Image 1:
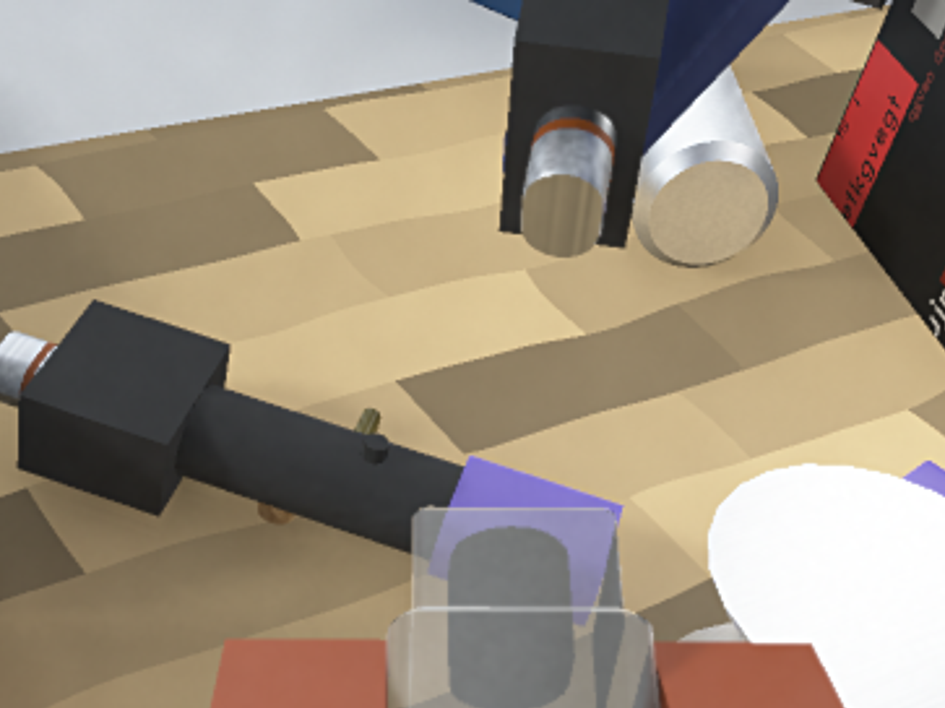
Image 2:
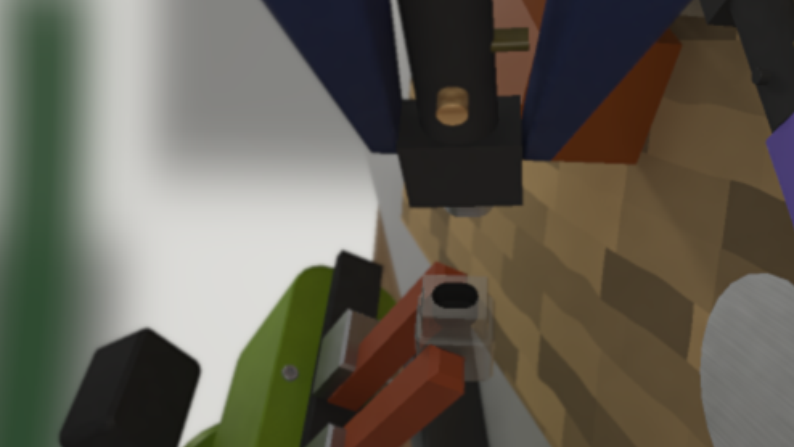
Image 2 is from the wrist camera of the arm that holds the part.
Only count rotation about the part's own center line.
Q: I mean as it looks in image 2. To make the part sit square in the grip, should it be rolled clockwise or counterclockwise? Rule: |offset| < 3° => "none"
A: none
